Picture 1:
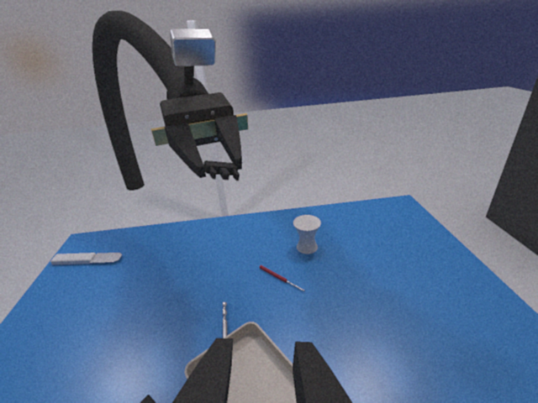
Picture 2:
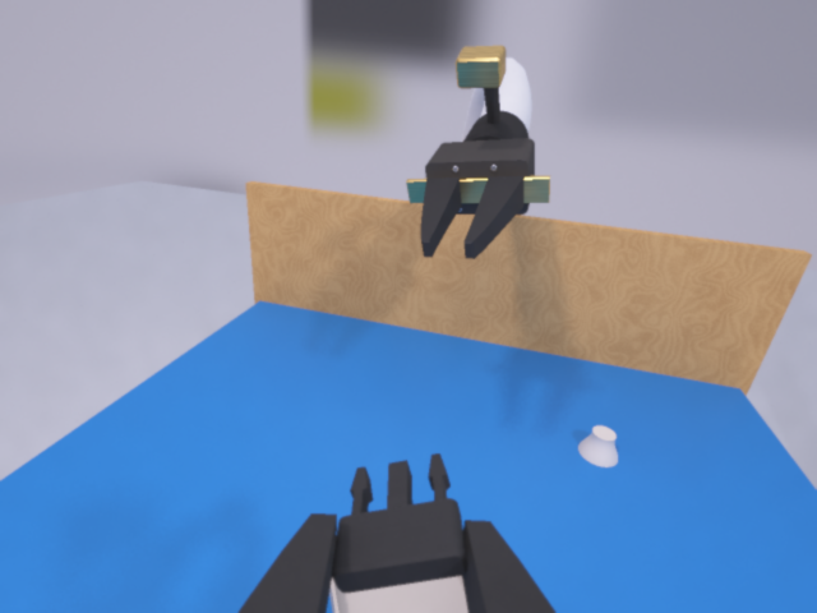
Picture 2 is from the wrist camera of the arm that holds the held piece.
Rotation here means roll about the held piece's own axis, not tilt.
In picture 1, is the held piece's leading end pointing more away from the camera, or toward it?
toward
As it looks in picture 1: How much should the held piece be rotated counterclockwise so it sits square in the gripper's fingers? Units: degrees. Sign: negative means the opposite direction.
17
